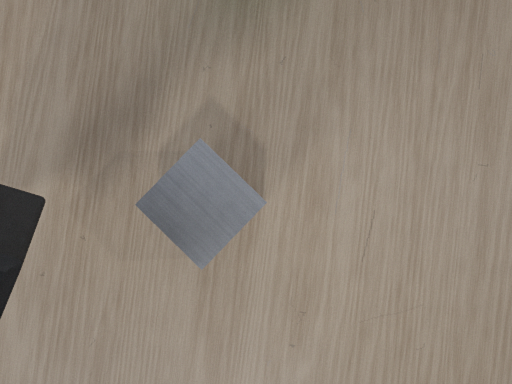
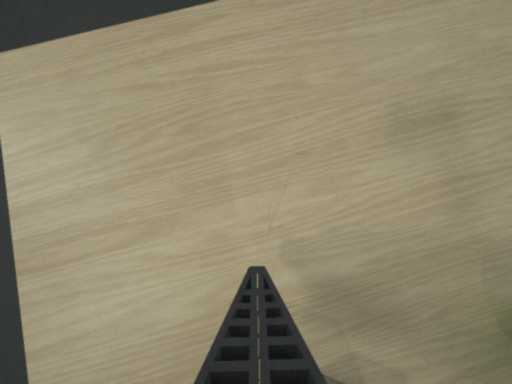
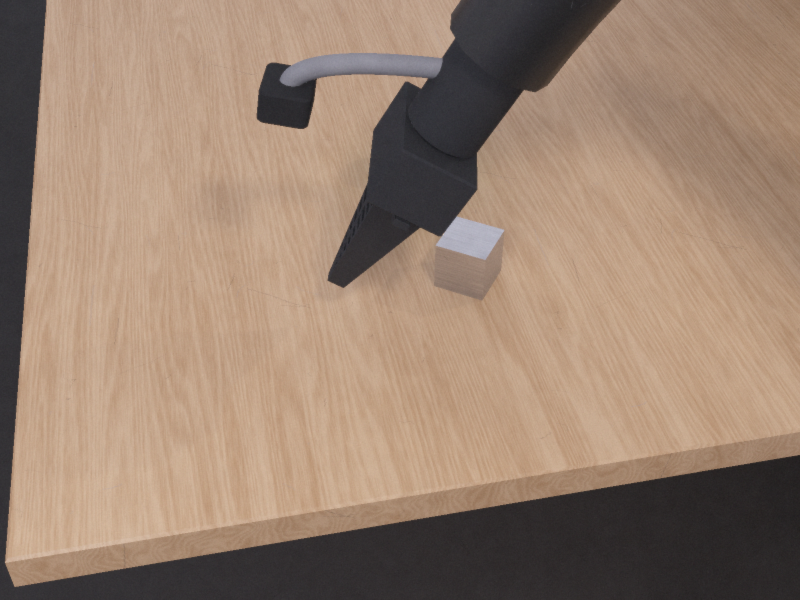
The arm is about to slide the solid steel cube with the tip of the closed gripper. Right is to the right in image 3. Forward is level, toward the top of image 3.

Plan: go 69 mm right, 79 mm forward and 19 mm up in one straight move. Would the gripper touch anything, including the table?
No
